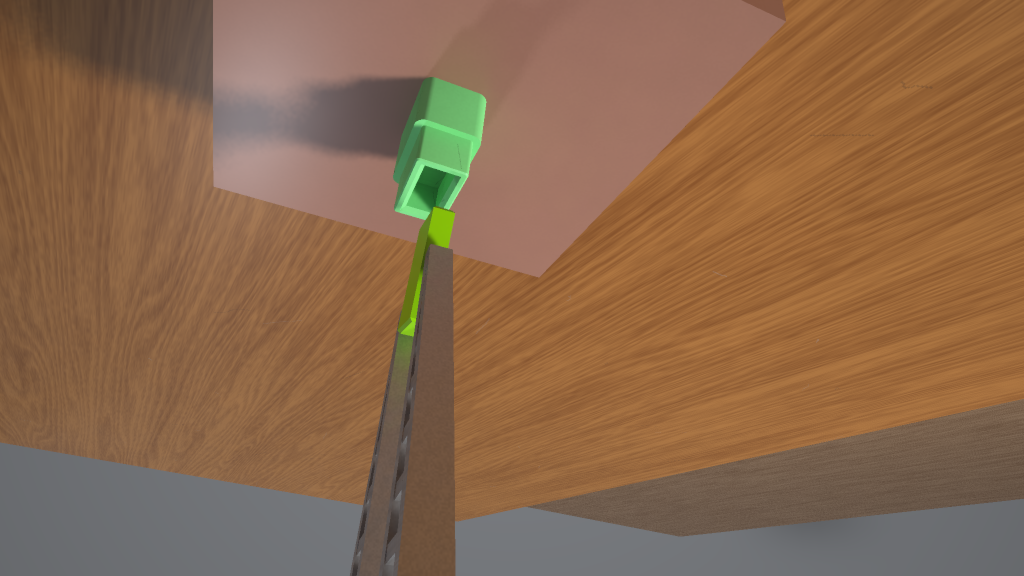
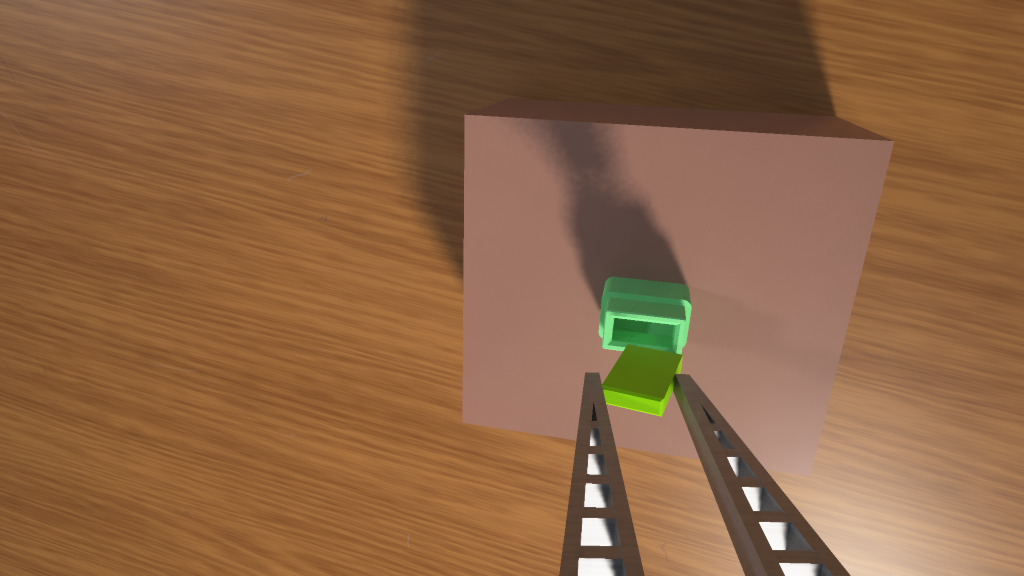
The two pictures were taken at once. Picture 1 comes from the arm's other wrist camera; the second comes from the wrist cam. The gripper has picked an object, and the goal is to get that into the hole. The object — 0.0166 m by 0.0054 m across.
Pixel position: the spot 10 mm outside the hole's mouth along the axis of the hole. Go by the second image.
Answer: [642, 348]
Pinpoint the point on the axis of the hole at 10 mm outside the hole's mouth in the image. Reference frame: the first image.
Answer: [423, 225]
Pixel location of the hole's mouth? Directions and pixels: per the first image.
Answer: [429, 194]
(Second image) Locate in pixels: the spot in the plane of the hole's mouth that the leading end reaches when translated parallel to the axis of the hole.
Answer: [654, 342]
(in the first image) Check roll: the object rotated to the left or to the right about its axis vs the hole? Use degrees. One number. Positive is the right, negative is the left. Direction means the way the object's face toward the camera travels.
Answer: -1.5
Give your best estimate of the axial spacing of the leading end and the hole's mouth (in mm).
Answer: 9.5
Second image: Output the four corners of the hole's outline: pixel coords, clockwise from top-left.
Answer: [613, 319], [676, 326], [672, 349], [611, 342]
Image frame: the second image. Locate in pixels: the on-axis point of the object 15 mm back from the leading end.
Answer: [643, 378]
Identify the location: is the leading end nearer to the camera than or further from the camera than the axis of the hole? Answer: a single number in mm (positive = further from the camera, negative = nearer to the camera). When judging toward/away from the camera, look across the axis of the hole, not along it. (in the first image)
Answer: -3.4
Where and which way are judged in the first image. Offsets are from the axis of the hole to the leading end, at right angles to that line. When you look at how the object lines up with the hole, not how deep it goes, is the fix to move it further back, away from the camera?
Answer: Yes
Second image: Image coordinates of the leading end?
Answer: [654, 356]
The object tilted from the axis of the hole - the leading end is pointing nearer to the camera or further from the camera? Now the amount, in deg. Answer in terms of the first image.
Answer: 11.5° nearer
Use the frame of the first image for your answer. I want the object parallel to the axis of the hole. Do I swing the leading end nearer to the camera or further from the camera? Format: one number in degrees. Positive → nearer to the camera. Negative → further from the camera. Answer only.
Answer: -11.5
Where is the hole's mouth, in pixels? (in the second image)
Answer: [643, 334]
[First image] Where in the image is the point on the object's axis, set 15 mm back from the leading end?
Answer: [425, 274]
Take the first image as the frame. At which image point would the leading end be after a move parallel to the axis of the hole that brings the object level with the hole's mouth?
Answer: [442, 188]
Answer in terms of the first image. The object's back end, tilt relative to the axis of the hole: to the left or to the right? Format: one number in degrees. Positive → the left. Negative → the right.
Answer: 2.3
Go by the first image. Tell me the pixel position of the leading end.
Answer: [437, 219]
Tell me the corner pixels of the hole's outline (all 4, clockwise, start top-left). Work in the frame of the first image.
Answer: [424, 168], [455, 178], [433, 217], [405, 209]
